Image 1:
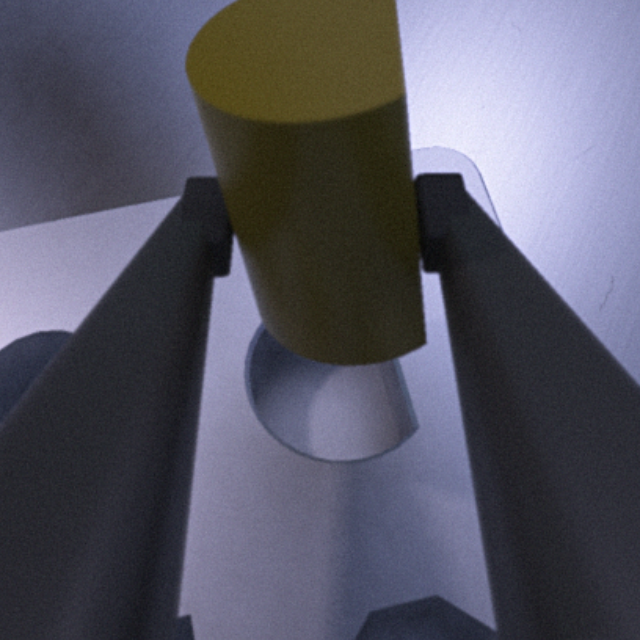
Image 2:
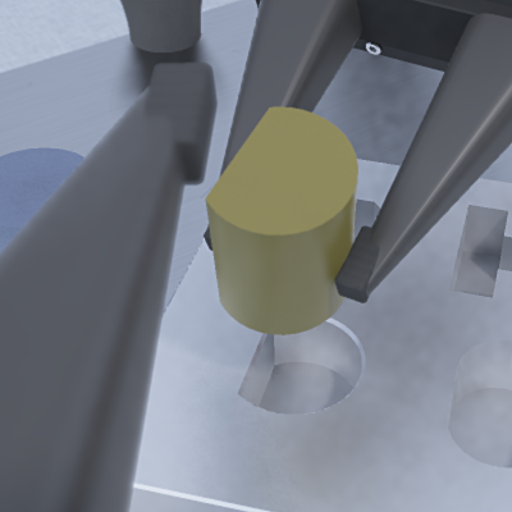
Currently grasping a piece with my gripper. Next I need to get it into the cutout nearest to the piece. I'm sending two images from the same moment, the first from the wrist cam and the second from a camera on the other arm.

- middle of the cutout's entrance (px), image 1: [341, 369]
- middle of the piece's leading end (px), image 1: [359, 282]
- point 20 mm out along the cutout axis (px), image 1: [343, 327]
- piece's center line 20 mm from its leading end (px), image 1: [345, 192]
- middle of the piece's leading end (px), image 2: [282, 274]
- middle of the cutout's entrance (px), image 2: [295, 360]
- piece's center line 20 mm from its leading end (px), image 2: [280, 232]
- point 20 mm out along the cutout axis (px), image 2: [295, 309]
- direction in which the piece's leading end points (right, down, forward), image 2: [-0.05, 0.55, 0.83]
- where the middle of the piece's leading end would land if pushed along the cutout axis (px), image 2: [284, 361]
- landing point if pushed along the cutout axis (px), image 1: [353, 361]
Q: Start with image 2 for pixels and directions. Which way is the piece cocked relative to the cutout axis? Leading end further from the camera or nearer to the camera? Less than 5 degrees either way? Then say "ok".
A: further
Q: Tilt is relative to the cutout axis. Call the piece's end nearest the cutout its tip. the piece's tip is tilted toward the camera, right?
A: no
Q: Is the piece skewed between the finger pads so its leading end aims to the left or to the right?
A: left
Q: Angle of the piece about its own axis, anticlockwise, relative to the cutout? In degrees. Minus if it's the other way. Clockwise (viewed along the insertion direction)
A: -12
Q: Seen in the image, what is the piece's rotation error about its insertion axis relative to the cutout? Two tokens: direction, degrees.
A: clockwise 12
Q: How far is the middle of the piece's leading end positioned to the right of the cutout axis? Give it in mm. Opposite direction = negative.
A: -3.2
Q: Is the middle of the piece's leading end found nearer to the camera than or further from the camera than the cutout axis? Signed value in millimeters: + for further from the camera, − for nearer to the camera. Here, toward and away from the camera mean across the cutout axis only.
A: -0.3
